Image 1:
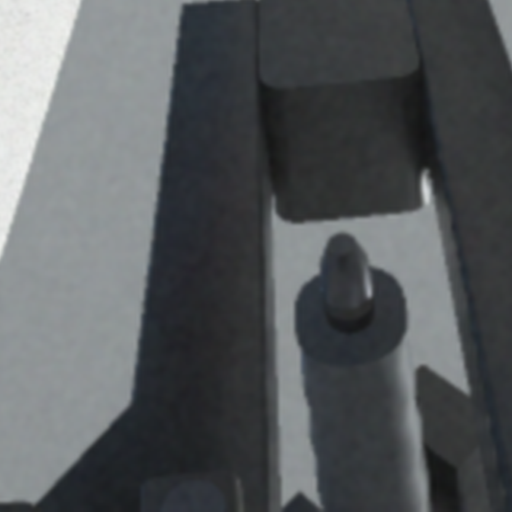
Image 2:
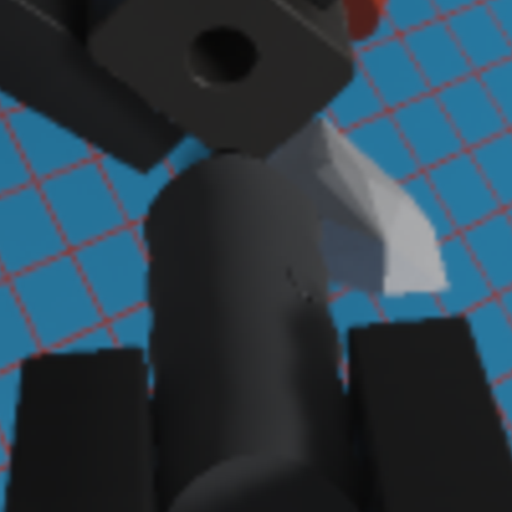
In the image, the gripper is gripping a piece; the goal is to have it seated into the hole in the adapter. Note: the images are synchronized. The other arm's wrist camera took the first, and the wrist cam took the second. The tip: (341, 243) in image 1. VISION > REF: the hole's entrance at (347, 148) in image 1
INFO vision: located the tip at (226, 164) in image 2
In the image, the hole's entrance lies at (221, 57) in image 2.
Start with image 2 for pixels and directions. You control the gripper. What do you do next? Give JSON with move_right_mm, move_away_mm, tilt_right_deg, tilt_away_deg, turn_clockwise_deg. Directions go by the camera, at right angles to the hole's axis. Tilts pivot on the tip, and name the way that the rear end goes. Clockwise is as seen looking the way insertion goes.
{"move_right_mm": 0.4, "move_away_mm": -2.0, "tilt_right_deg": -1, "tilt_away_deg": 2, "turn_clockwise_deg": 0}
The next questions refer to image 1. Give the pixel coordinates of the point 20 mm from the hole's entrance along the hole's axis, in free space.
(361, 300)
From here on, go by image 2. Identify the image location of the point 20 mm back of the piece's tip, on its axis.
(241, 315)
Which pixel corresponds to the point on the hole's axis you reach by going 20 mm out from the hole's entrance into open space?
(233, 192)
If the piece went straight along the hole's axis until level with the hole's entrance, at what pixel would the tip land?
(219, 76)
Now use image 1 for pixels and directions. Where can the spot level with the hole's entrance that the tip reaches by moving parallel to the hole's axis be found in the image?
(331, 141)
